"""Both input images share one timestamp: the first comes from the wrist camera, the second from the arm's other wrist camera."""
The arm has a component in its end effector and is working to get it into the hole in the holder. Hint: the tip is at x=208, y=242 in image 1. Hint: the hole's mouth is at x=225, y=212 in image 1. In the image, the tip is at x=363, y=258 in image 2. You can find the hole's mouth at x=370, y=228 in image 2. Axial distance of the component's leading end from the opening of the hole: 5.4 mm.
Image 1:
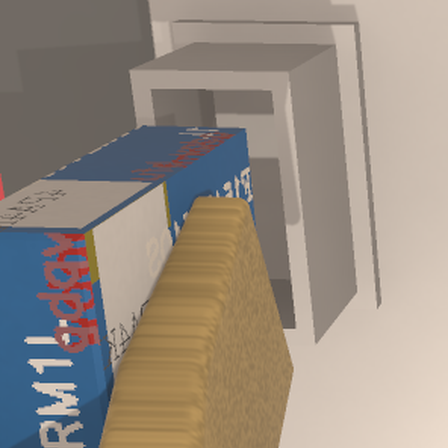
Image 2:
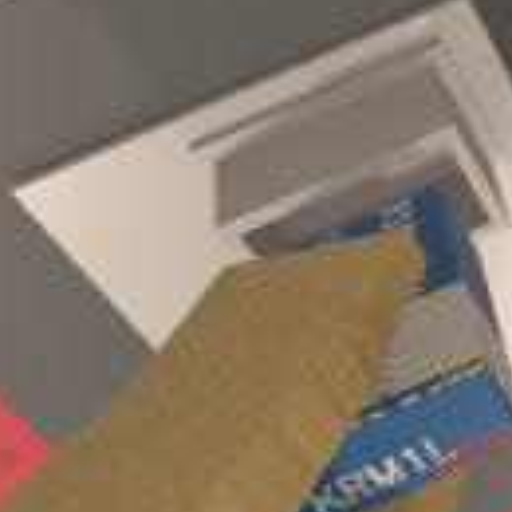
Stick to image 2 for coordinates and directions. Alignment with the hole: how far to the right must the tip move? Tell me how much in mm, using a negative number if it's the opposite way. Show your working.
Tip at x=363, y=258, hole at x=370, y=228
Gap along the axis ≈ 5.4 mm
Pushed straight in, it lands at x=359, y=234
Its miss has a component of 12.0 px to the left
Scale that way ≈ 9.74 px/mm
Offset = 12.0 / 9.74 = 1.2 mm
So: 1.2
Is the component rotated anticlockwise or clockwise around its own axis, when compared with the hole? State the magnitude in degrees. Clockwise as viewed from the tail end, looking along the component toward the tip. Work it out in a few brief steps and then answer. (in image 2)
Across its tip, its midline runs from x=269, y=299 to x=455, y=218
Matched to the hole, that would run from x=270, y=300 to x=454, y=218
So it's rolled about 1° clockwise
So: clockwise, 1 degree
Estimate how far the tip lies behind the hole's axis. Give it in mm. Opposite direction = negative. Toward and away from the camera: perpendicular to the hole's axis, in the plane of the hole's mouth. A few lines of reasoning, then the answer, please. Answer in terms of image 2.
Image 2: tip at x=363, y=258, hole at x=370, y=228
Image 1: tip at x=208, y=242, hole at x=225, y=212
Let g be the gap along the axis, d the offset away from image 2's camera, and s the offset to the right in image 2
s ≈ -1.2 mm
In image 2 it looks 3.1 mm out along the axis: 0.49 g + 0.87 d + 0.01 s = 3.1
In image 1 it looks 3.0 mm out along the axis: 0.42 g - 0.47 d - 0.78 s = 3.0
Solving: g = 5.5 mm, d = 0.5 mm
So: 0.5
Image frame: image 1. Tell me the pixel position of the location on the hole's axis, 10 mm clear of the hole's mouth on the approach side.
x=187, y=242
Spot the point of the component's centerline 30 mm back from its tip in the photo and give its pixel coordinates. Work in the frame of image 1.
x=62, y=362
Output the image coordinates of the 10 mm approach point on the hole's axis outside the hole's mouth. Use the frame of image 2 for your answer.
x=378, y=275
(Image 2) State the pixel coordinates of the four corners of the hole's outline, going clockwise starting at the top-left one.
x=238, y=235, x=446, y=143, x=492, y=222, x=297, y=310
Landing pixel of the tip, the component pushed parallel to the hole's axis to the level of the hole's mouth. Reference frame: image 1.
x=227, y=226
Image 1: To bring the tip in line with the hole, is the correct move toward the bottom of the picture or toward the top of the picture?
up
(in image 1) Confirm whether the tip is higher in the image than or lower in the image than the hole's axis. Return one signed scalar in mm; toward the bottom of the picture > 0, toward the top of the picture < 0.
1.3
